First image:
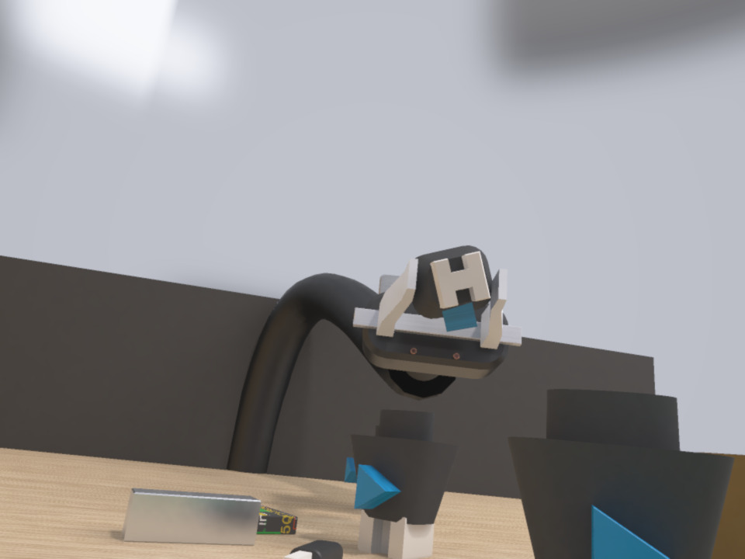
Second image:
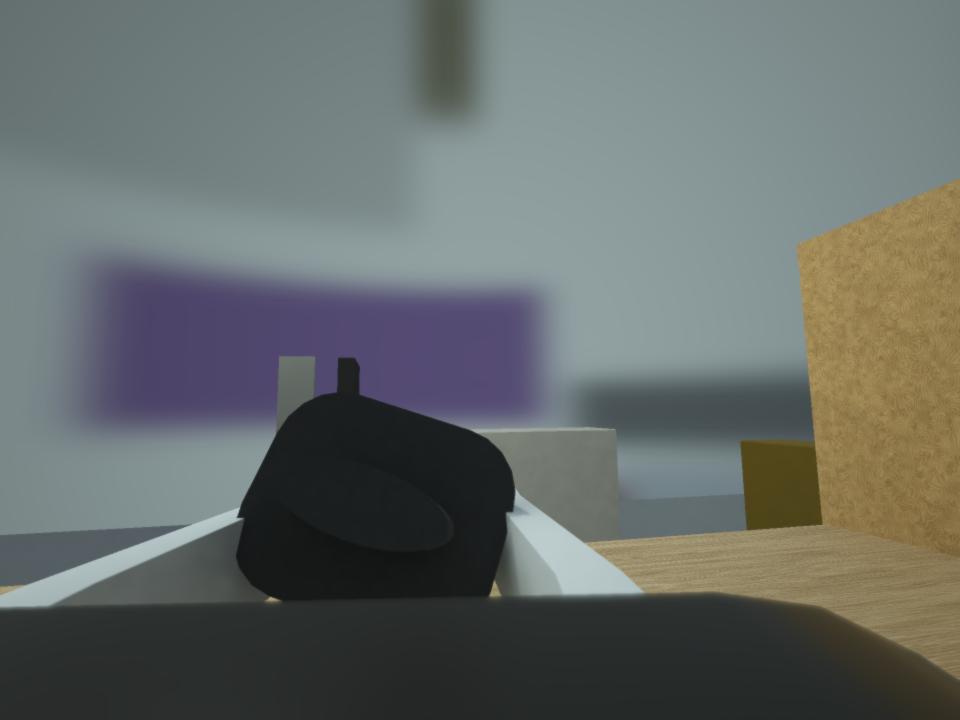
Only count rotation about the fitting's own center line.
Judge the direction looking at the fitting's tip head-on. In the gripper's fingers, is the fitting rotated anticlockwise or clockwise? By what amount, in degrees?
19° anticlockwise
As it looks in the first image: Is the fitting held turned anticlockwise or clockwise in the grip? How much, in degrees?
19° anticlockwise
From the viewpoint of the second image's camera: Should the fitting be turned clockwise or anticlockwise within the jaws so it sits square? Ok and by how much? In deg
19° anticlockwise
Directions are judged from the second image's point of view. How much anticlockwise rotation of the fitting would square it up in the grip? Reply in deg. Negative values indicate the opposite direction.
19
